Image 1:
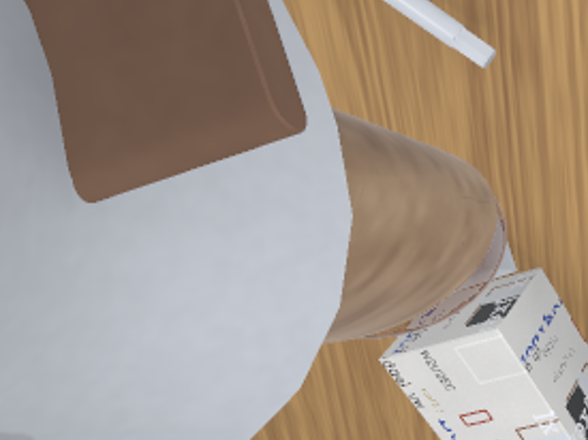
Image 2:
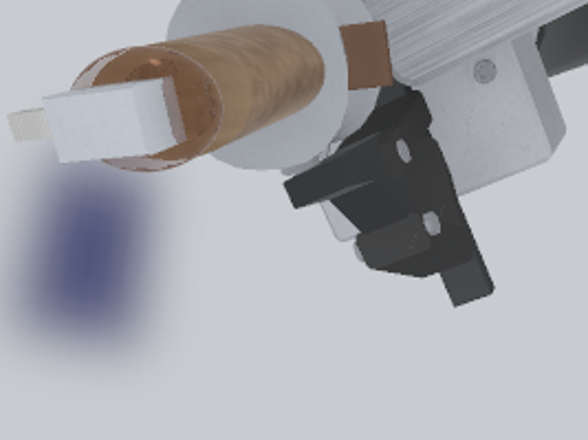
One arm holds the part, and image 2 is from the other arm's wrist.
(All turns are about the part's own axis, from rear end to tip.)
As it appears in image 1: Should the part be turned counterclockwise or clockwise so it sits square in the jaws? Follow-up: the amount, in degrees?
clockwise, 17°
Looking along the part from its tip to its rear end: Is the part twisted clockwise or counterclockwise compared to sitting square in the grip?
clockwise
